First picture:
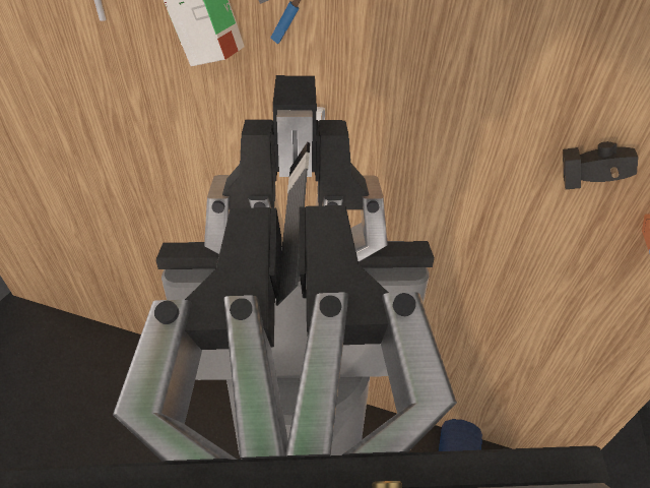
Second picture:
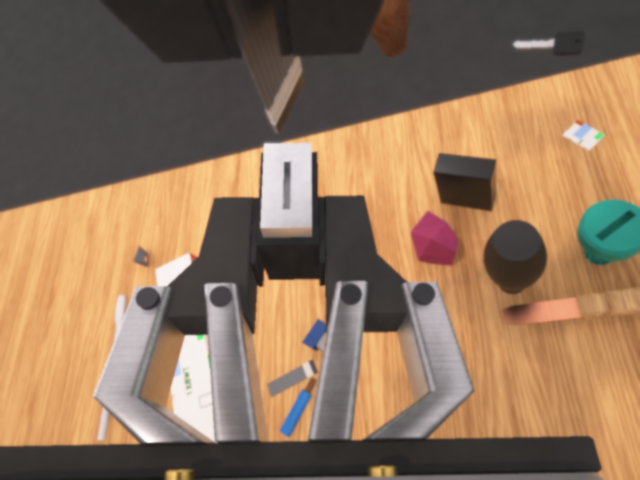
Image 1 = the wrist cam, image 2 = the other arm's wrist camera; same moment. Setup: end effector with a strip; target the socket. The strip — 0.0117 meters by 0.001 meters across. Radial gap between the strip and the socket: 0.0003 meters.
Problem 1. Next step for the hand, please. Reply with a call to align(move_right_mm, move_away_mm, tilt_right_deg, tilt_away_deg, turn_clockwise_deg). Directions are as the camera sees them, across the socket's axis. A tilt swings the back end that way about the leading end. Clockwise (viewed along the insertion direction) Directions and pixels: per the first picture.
align(-1.5, 7.1, 4, -15, -26)

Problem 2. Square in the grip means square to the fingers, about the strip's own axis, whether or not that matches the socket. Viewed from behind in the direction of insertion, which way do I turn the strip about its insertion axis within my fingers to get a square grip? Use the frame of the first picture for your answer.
Anticlockwise
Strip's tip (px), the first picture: (299, 155)
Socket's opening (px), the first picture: (295, 148)
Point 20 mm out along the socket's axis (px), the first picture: (294, 182)
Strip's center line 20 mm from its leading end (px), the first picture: (294, 210)
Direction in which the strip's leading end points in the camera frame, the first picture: [0.04, -0.82, 0.57]
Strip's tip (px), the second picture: (289, 106)
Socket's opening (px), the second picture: (286, 183)
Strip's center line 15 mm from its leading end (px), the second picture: (277, 64)
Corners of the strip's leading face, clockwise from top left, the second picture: (300, 79), (304, 81), (279, 134), (274, 132)
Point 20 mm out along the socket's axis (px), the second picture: (279, 126)
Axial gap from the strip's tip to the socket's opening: 17.1 mm
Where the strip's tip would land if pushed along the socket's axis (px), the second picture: (294, 157)
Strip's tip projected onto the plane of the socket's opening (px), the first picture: (299, 128)

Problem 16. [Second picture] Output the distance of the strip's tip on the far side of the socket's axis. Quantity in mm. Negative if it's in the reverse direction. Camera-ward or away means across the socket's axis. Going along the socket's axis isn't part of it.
+6.8

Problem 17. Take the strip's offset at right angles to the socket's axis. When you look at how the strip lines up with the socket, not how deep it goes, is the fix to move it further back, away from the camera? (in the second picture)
No

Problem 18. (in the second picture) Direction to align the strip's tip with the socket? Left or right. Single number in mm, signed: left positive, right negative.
+2.4
